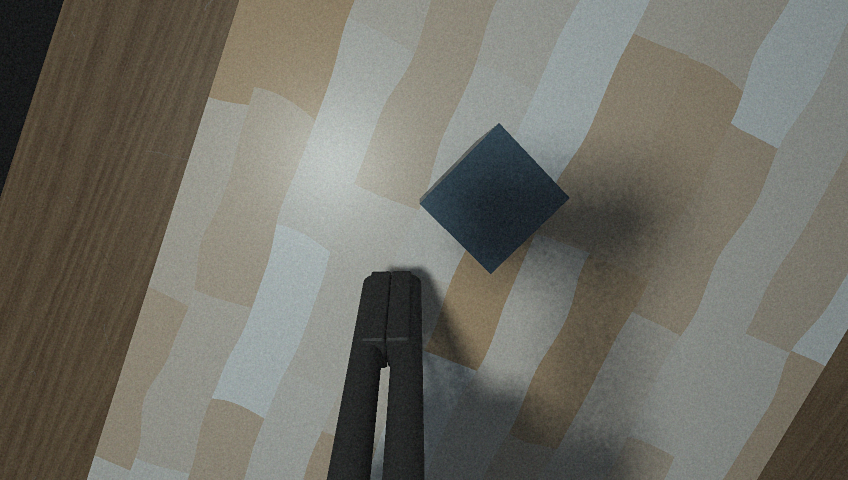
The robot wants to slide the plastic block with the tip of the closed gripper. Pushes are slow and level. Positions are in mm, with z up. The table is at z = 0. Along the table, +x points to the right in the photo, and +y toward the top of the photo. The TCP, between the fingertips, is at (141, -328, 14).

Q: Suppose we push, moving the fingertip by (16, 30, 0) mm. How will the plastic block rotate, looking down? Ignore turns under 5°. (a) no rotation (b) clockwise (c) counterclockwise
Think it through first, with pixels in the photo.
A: The push goes from (392, 284) to (438, 196).
In the photo, it goes mostly up.
The center of mass is at (482, 198).
The push's line passes left of the center of mass.
Pushing up, left of the center of mass, turns it clockwise.
Answer: b
